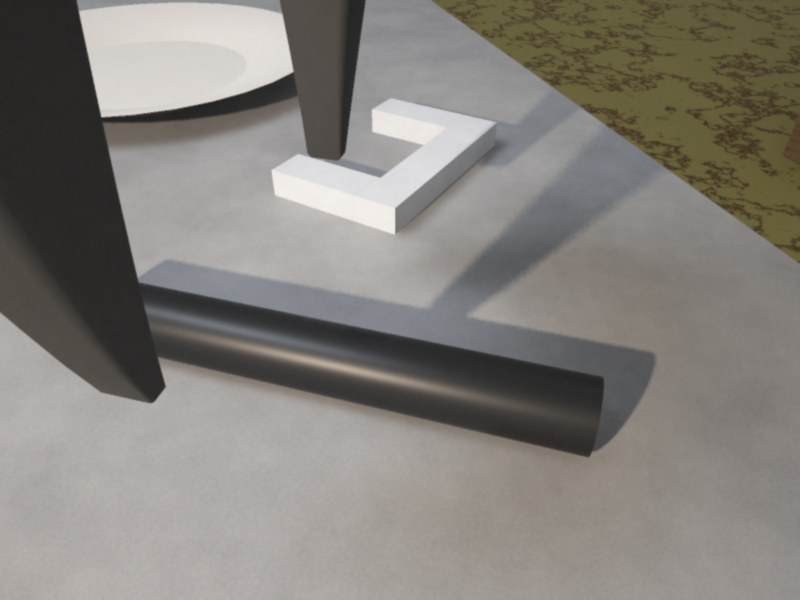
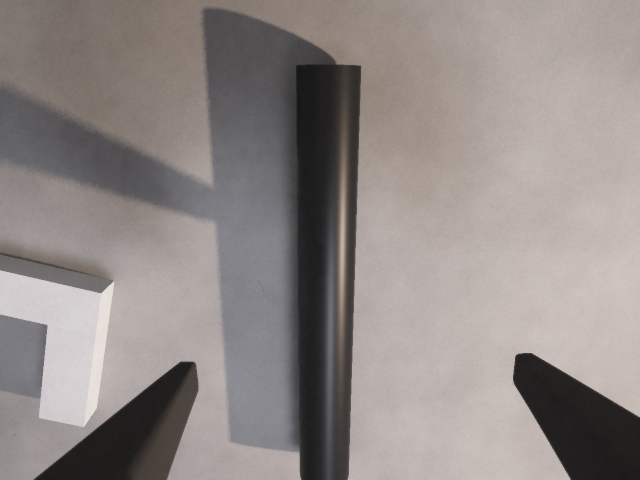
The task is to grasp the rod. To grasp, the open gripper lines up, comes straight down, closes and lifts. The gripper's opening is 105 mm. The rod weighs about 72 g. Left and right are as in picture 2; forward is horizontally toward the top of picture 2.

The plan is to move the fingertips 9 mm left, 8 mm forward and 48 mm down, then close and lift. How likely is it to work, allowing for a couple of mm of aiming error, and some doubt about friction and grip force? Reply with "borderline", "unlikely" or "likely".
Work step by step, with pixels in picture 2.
Open fingertips: [201, 293] and [450, 286]
Their height above the table: 11 mm
Way in: clear.
The fingers overlap it by 13 mm from their tips.
Width at the pads: 23 mm
Once gripped, the pads press on it head-on.
Weight: about 72 g
Center of mass: [326, 297], 3 mm horizontally from the middle of where it's gripped
The pads can hold that.
Answer: likely
